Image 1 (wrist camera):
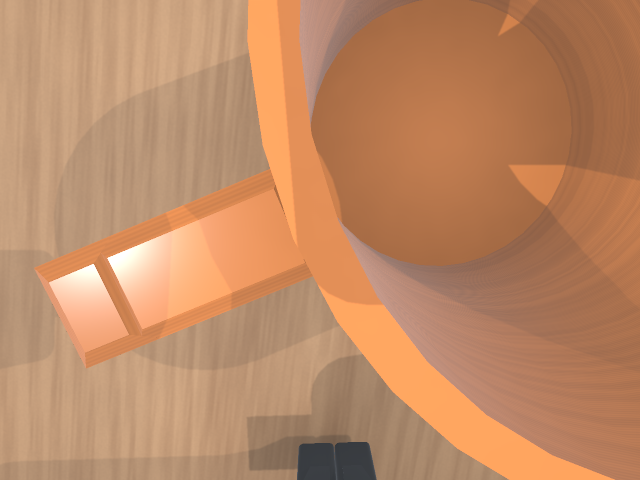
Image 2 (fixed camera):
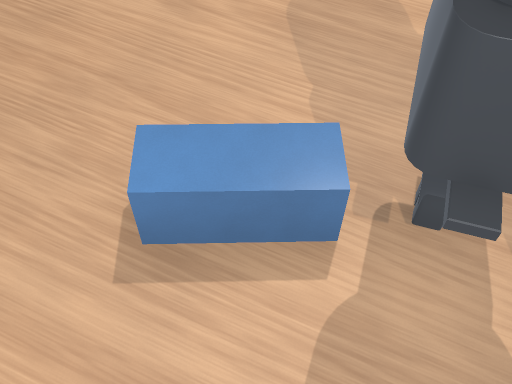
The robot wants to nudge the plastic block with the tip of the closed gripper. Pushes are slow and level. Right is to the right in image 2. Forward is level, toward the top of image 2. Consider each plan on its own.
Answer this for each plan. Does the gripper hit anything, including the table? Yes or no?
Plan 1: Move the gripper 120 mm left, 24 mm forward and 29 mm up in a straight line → Yes
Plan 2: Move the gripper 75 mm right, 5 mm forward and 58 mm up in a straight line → Yes
